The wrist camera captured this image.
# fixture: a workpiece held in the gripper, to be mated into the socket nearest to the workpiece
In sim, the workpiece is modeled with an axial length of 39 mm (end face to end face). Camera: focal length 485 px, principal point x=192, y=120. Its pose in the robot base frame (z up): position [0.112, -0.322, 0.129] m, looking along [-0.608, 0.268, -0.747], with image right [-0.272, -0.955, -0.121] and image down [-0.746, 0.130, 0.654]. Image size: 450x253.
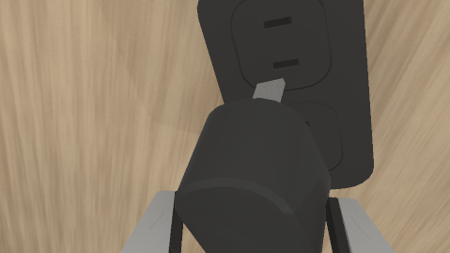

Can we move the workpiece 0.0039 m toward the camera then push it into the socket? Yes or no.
No. Tilt the workpiece's tail end 10° right, pivoting on its tip. Twist it 12° clockwise, as seen from its tail end. Then make that move, and guide it straight in.
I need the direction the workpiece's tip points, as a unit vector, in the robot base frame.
[0.00, -0.18, -0.98]
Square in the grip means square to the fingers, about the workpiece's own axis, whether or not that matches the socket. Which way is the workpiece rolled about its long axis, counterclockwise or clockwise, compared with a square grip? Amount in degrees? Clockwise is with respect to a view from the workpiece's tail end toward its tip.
counterclockwise, 28°
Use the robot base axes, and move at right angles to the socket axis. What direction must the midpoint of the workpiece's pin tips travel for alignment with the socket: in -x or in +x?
+x
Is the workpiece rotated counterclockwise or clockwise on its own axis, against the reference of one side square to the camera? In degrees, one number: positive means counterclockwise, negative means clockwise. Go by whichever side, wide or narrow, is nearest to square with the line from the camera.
32
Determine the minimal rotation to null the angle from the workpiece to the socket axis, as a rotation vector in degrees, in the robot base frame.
[10, 0, 0]
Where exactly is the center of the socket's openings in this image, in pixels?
x=281, y=44
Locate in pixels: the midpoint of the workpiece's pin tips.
x=281, y=103
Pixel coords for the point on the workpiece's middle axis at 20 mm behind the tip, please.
x=265, y=165
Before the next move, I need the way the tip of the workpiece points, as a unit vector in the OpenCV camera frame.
[0.29, -0.67, 0.69]
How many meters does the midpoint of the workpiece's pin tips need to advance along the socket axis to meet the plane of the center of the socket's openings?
0.0194 m
